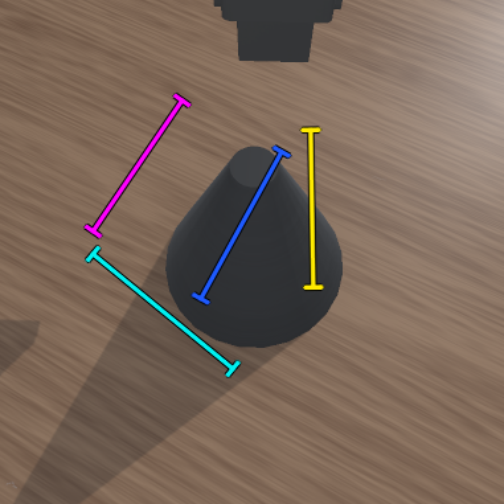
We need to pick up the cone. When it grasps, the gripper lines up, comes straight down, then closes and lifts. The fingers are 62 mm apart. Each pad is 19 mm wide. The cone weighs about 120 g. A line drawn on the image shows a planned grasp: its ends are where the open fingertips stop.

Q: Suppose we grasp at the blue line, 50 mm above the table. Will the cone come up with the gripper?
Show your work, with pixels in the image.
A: Open fingertips: [200, 298] and [281, 151]
Way in: clear.
The fingers overlap it by 22 mm from their tips.
Width at the pads: 32 mm
Once gripped, the pads press on it about 25° from head-on.
Weight: about 120 g
Center of mass: [254, 238], 1 mm horizontally from the middle of where it's gripped
The pads can hold that.
Answer: Yes
